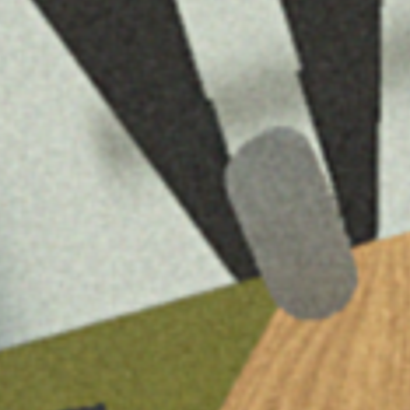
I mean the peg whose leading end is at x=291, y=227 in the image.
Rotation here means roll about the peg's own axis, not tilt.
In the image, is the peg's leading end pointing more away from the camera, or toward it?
toward

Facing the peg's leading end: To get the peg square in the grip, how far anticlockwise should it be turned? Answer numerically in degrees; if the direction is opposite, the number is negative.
-5
